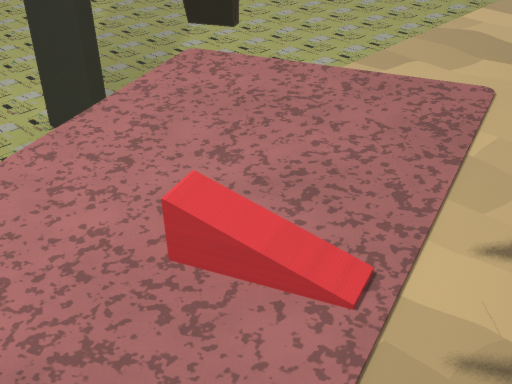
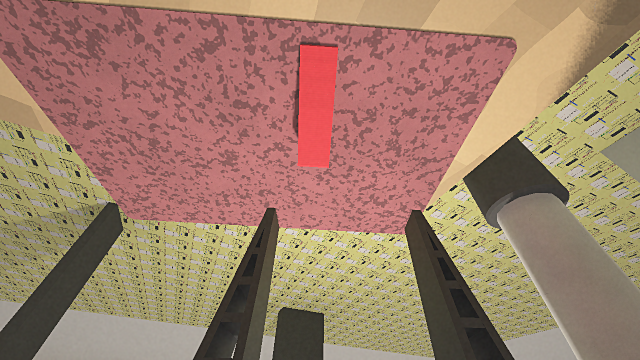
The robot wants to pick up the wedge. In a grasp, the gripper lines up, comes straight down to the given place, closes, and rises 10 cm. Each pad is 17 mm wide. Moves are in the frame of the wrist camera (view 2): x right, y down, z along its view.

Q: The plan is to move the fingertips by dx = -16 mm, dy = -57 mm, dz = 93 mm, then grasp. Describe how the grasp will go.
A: The fingers miss it, and close on air.
